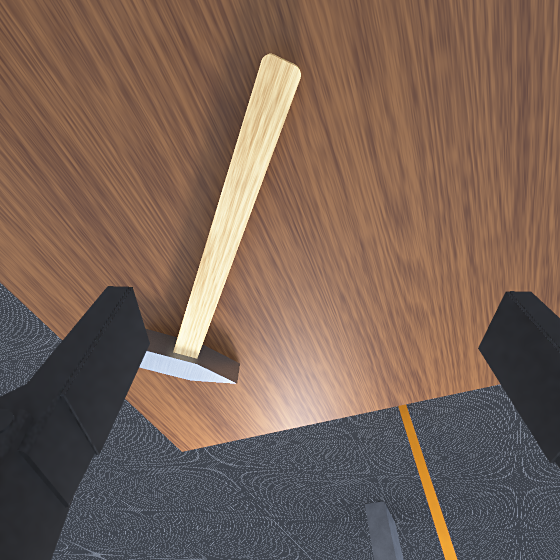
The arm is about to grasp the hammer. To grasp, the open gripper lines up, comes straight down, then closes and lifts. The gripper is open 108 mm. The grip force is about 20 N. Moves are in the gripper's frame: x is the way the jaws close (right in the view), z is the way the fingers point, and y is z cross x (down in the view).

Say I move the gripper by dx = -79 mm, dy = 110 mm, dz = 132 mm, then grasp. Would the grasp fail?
No.
